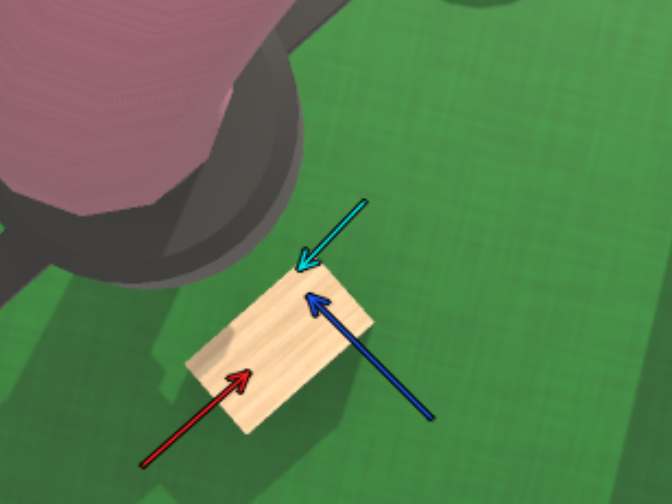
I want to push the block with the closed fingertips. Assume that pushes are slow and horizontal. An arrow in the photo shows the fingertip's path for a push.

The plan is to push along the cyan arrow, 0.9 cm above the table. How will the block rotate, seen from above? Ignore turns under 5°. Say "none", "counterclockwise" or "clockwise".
counterclockwise
